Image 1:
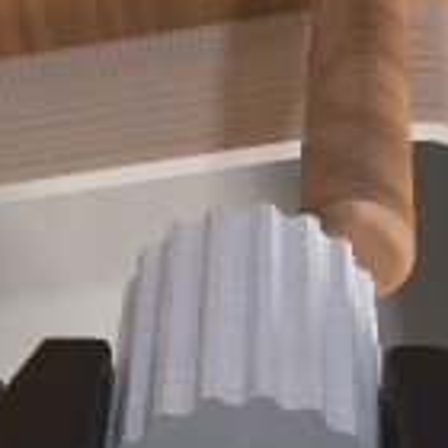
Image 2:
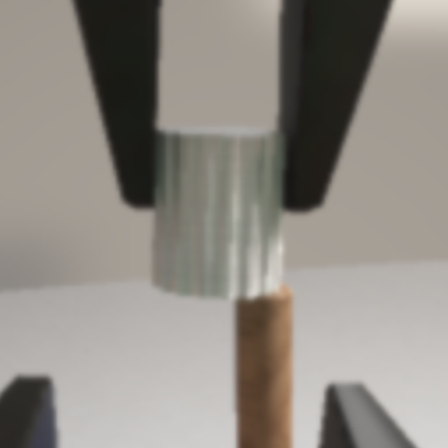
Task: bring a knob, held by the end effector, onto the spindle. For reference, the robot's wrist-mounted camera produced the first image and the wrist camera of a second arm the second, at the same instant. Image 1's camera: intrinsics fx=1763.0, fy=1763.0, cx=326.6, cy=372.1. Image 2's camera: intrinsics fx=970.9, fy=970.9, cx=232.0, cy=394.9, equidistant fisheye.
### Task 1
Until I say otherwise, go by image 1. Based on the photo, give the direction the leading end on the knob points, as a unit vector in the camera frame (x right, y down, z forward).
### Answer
[-0.02, -0.60, 0.80]
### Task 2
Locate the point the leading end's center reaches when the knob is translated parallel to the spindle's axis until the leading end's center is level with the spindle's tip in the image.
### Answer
(250, 301)
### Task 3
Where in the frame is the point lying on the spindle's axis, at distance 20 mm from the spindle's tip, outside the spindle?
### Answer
(351, 425)
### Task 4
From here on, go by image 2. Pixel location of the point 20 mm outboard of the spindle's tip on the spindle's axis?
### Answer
(262, 152)
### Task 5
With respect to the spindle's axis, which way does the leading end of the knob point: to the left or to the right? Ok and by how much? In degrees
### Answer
3 degrees left
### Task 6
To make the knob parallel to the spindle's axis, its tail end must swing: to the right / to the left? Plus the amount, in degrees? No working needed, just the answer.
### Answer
3 degrees left
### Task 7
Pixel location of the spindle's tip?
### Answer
(263, 285)
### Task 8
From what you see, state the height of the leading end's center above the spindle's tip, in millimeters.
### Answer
1
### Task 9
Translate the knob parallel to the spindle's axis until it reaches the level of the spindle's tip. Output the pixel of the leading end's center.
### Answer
(215, 292)
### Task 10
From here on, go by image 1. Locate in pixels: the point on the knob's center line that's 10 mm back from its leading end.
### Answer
(247, 392)
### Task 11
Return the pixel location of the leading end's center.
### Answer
(249, 310)
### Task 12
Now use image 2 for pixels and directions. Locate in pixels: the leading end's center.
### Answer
(215, 284)
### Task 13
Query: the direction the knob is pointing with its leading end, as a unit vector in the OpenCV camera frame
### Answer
[-0.03, 0.94, 0.33]
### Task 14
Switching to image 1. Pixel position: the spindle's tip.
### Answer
(354, 261)
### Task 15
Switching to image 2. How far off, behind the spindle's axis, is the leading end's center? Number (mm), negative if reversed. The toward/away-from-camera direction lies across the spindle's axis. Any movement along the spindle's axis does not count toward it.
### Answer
-5
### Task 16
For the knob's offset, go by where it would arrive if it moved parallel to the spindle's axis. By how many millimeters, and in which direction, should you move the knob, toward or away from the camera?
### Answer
5 mm away from the camera
